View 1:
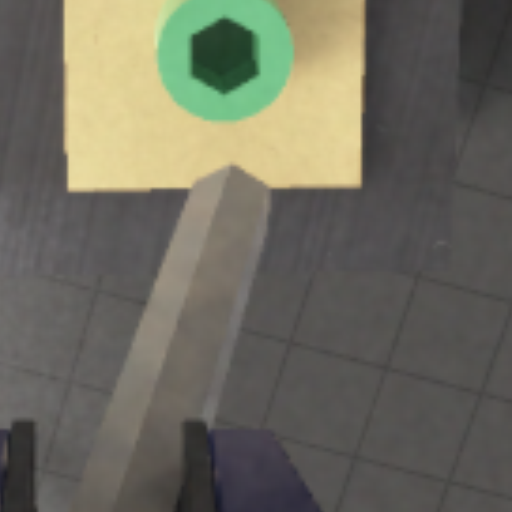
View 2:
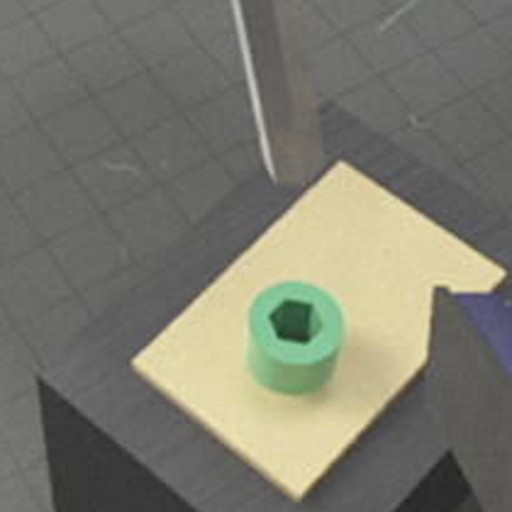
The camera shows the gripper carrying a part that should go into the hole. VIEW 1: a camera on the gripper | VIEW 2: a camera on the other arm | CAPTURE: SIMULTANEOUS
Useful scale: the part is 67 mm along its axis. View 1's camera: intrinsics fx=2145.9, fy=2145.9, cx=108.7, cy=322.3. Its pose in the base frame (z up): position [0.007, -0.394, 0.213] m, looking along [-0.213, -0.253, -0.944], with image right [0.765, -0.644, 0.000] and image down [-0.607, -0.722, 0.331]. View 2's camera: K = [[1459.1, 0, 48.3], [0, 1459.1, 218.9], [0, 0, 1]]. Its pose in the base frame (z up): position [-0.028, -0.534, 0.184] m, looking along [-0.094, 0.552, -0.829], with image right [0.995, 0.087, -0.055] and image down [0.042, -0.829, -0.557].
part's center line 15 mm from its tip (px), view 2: (279, 78)
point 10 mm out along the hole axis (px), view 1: (230, 79)
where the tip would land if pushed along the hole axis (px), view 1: (210, 91)
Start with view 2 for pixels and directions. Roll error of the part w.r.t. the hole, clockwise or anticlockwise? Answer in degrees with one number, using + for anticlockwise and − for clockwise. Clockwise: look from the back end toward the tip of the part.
-0.8
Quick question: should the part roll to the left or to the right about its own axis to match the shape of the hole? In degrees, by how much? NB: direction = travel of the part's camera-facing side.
0.8° right
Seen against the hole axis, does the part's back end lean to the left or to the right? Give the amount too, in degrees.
11.3° left
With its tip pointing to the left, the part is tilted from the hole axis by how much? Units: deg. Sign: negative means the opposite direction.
-11.3
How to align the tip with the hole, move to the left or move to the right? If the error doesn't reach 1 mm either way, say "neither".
right
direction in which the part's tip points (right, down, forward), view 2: [0.24, 0.58, 0.77]
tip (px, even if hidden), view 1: (231, 201)
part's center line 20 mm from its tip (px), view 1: (197, 305)
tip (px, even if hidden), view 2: (295, 165)
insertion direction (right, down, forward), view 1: [0.00, -0.33, 0.94]
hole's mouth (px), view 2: (295, 321)
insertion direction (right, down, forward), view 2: [0.05, 0.56, 0.83]
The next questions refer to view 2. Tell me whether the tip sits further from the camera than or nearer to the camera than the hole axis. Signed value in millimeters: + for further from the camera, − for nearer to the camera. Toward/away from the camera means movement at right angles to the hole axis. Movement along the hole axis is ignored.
-2.2
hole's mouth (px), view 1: (224, 55)
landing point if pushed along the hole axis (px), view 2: (271, 331)
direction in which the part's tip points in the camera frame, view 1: [0.17, -0.42, 0.89]
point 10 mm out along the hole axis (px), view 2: (302, 282)
